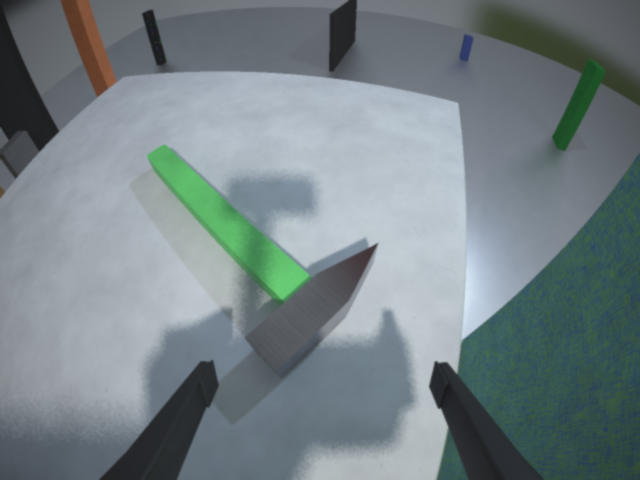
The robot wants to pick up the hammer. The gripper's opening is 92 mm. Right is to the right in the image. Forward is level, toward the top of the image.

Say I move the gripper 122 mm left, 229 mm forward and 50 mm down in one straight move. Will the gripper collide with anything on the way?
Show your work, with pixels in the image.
Path of the gripper's tip: [323, 378] to [203, 142]
Height above the table: 56 mm to 6 mm
After 182 mm, a finger hits the hammer at [170, 183].
Answer: Yes.

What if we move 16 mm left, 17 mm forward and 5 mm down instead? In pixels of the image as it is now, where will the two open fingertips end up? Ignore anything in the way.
[192, 336] and [390, 342]

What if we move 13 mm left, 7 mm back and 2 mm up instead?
[184, 384] and [404, 392]
